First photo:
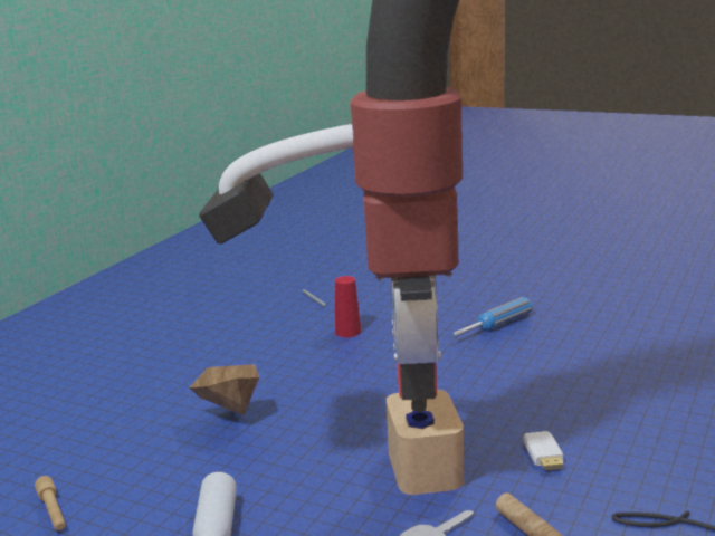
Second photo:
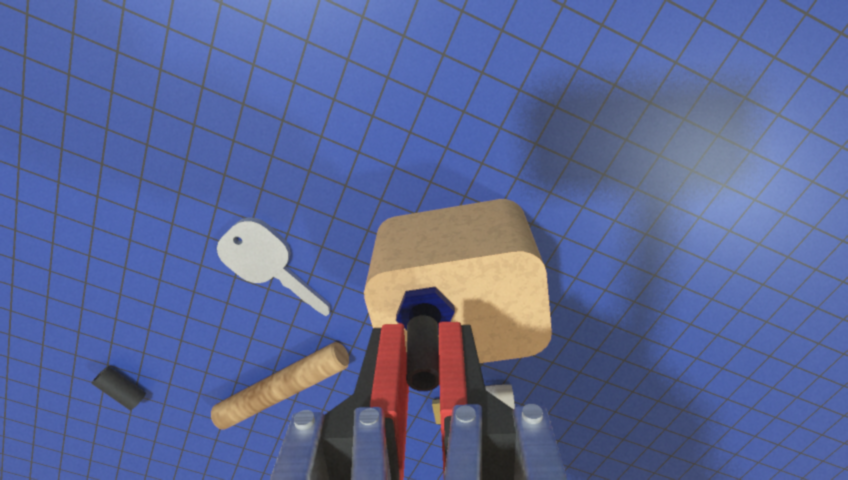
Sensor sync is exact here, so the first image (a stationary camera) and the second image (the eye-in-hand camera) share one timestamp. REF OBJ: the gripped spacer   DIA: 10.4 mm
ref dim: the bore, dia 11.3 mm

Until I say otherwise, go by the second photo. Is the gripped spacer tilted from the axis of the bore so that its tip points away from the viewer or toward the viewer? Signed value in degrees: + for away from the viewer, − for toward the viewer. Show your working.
If it were straight, the gripped spacer would be seen about 38° from end-on
It's seen about 43° from end-on
Its back end leans 43 - 38 = 5° away from the viewer, so its tip points toward the viewer
Answer: -5

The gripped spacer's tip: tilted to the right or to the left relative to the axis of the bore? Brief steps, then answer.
Tip at (422, 327)
20 mm back along its center line: (423, 373)
If it were straight, that would be at (421, 369)
The difference has a component of 2.4 px to the right
At about 3.36 px/mm, that's 2.4 / 3.36 = 0.7 mm
Its back end leans asin(0.7 / 20) = 2° that way, so its tip points to the left
Answer: Left
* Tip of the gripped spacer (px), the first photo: (418, 408)
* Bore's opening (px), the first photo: (419, 416)
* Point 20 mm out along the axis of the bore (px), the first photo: (419, 390)
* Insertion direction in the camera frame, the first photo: [0.05, 0.93, 0.35]
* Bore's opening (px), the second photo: (425, 316)
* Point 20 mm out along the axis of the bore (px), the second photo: (424, 355)
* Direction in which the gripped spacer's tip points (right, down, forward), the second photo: [-0.02, -0.54, 0.84]
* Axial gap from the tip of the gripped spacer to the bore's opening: 6.8 mm
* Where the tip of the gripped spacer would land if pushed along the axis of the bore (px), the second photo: (422, 315)
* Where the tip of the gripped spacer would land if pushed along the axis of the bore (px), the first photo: (418, 417)

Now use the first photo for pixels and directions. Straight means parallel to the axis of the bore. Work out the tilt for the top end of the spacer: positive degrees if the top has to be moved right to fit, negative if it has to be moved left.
-5°

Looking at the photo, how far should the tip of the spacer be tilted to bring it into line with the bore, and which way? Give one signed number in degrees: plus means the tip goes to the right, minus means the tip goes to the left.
5°
